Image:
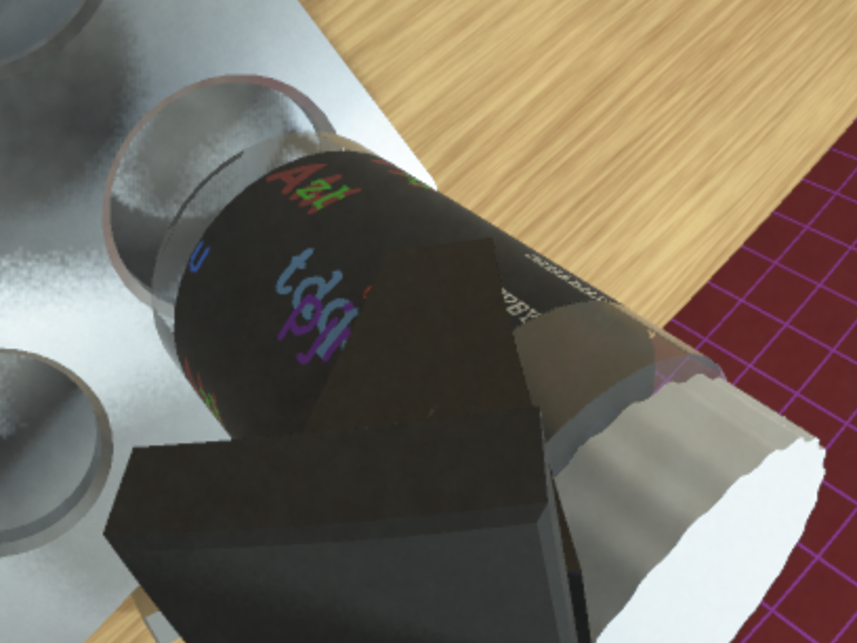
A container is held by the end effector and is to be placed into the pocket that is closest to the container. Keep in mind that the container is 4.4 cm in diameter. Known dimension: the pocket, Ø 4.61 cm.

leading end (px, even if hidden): (281, 264)
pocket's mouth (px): (230, 204)
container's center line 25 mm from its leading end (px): (372, 346)
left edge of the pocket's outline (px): (114, 237)
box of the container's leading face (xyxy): [160, 140, 388, 376]
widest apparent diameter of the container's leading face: 260 px
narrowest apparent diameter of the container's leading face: 200 px
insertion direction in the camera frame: [-0.59, -0.37, 0.72]
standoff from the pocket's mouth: 34.3 mm
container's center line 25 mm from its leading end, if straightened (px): (360, 340)
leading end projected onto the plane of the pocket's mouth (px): (206, 191)
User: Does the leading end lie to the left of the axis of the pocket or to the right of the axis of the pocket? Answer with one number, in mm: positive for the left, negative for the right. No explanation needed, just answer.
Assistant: 4.3
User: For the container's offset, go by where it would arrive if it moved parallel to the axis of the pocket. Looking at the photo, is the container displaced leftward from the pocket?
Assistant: Yes
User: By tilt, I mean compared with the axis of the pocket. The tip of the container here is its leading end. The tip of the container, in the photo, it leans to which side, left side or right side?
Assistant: left
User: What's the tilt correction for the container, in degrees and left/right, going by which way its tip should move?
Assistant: 4° right
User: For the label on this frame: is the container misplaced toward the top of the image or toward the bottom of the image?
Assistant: Top
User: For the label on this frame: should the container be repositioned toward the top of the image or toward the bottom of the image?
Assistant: Bottom
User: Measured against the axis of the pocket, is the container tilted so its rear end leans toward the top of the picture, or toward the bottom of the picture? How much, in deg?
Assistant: 4° down
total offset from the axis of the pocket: 5.8 mm
